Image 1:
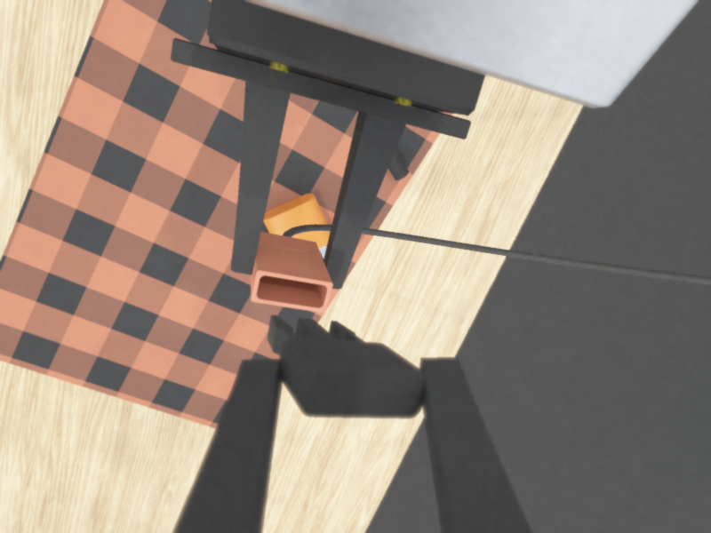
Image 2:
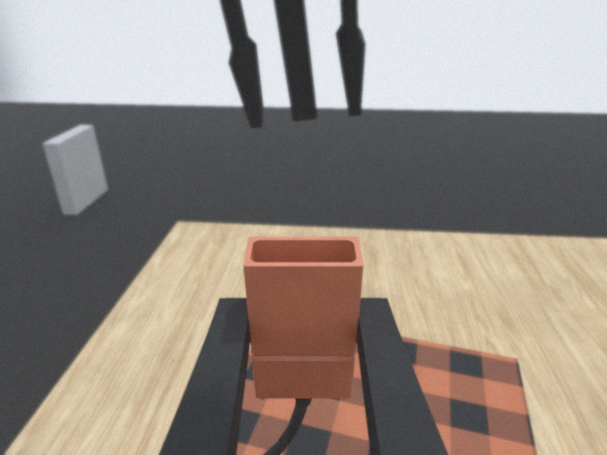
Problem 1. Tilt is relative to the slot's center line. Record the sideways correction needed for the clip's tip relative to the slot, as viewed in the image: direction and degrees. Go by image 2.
Left, 7°
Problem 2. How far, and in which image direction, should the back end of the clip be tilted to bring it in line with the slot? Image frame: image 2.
7° to the right
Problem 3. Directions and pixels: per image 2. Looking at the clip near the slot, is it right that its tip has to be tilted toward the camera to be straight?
Yes
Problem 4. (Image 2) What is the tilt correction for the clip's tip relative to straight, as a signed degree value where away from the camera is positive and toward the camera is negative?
-14°
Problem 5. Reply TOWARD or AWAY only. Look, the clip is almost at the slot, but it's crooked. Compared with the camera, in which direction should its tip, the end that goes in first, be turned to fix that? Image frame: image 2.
TOWARD
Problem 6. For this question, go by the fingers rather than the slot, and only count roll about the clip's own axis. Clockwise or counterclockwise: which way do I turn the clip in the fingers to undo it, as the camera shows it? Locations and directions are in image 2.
counterclockwise
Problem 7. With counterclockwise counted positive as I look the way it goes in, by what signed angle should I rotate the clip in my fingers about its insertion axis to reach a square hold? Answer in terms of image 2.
11°
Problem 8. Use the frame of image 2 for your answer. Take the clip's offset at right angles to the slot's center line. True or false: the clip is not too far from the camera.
True
